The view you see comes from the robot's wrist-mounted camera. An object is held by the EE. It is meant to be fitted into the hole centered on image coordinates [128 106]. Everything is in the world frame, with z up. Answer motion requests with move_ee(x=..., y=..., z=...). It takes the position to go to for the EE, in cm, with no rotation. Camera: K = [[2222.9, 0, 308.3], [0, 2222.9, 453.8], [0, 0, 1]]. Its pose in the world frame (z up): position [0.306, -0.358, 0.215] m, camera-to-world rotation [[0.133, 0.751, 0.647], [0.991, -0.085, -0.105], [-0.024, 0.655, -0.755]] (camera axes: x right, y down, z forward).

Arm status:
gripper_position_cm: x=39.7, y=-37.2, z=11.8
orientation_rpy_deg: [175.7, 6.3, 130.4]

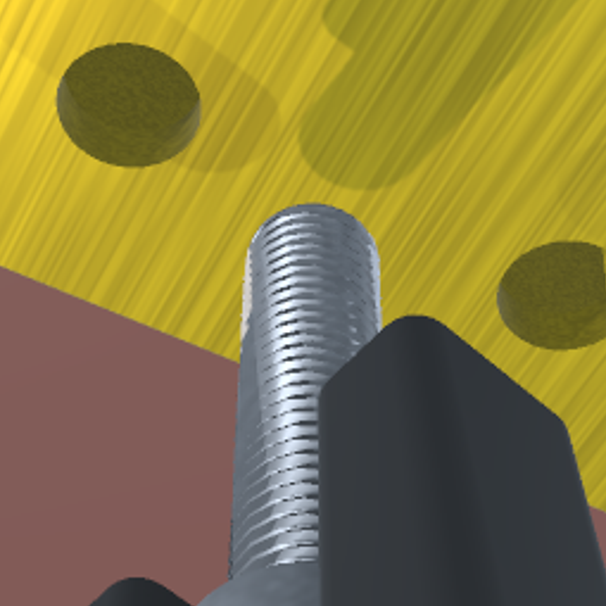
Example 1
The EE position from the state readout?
x=39.7, y=-37.2, z=11.8
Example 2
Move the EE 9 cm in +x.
move_ee(x=48.7, y=-37.2, z=11.8)
